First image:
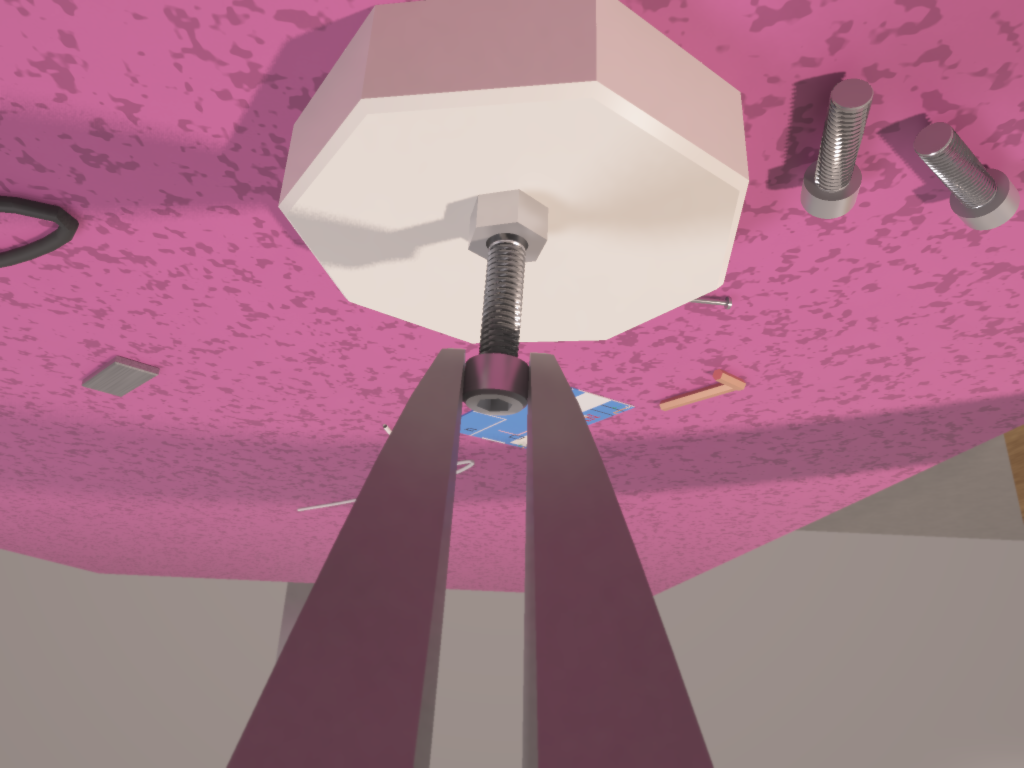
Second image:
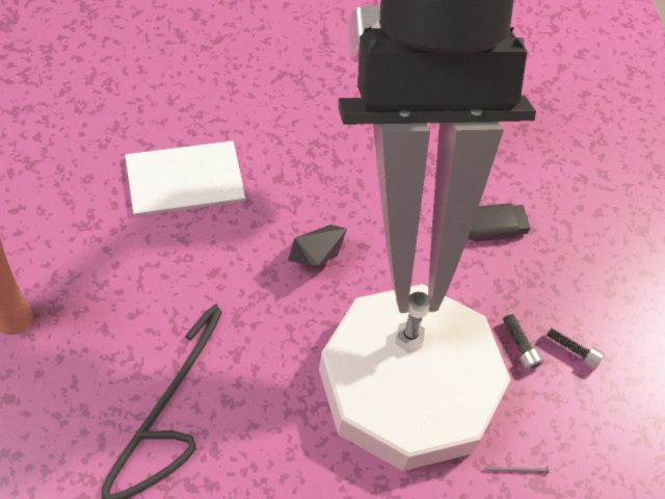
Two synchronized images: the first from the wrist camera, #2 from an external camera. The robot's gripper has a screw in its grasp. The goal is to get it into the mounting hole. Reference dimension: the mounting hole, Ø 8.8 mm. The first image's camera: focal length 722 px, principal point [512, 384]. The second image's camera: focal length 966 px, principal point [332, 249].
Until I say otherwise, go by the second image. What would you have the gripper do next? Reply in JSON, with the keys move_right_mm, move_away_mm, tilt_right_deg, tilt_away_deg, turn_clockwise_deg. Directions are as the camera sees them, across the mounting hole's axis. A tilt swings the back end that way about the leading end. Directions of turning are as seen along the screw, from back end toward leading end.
{"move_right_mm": -0.1, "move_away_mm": -0.1, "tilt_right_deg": 2, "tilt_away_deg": -1, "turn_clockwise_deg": 0}
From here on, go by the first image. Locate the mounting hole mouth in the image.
[507, 244]
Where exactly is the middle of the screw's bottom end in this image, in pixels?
[507, 249]
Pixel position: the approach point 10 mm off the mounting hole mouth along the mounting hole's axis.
[504, 287]
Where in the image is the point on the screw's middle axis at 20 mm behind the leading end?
[500, 335]
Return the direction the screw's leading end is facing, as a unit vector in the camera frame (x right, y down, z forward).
[0.07, -0.92, 0.39]
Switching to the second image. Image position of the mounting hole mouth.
[411, 332]
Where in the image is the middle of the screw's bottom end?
[411, 331]
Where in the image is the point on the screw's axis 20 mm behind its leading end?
[416, 314]
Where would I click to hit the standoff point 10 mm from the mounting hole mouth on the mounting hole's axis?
[413, 324]
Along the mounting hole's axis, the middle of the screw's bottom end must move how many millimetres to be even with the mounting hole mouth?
1.2 mm
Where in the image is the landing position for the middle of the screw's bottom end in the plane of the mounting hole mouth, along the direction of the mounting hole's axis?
[411, 332]
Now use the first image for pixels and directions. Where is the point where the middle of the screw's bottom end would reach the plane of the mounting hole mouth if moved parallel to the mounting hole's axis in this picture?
[507, 244]
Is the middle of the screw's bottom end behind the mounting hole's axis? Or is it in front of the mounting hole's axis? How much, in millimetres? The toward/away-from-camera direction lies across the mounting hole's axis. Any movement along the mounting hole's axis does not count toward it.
0.0 mm
